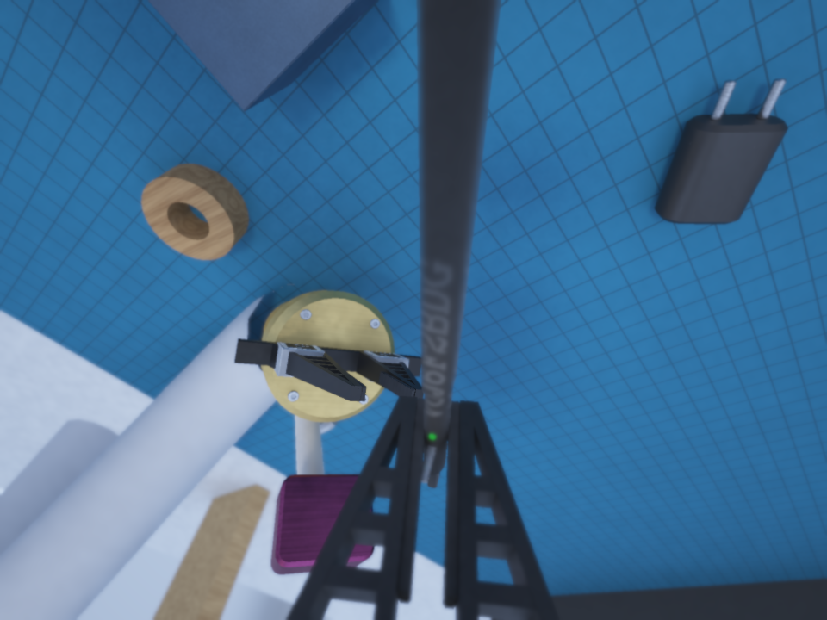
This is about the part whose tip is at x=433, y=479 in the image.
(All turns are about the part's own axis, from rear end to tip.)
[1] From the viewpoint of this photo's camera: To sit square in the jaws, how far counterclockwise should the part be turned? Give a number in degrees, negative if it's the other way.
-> 11.3
